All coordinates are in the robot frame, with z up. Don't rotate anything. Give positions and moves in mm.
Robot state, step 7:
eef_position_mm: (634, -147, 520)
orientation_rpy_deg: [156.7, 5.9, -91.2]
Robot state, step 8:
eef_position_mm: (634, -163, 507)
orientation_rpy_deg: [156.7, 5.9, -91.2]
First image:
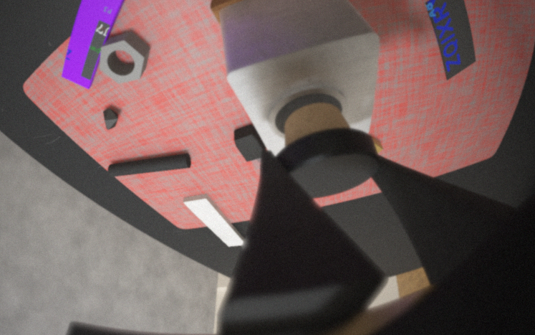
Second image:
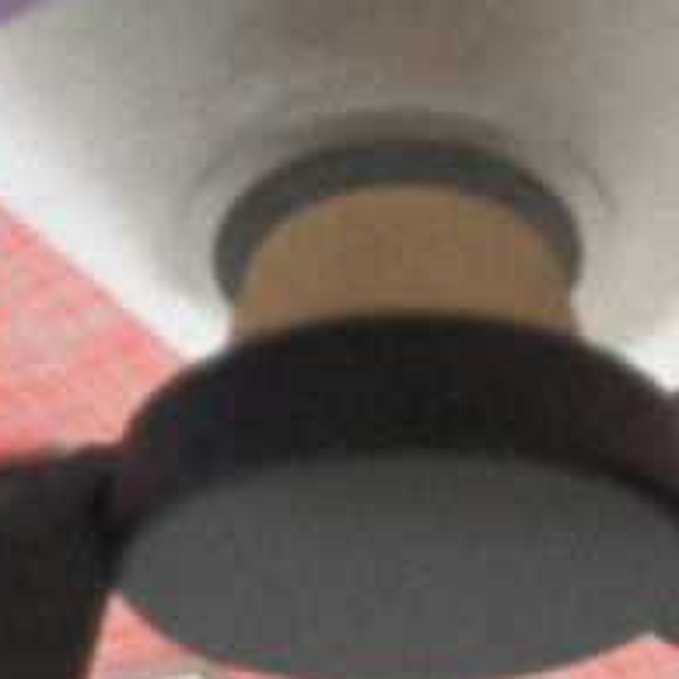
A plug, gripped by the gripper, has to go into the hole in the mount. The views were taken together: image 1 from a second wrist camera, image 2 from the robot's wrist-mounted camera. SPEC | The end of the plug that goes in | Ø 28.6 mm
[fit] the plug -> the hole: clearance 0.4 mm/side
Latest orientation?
[156.7, 5.9, -91.2]
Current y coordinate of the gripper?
-163 mm
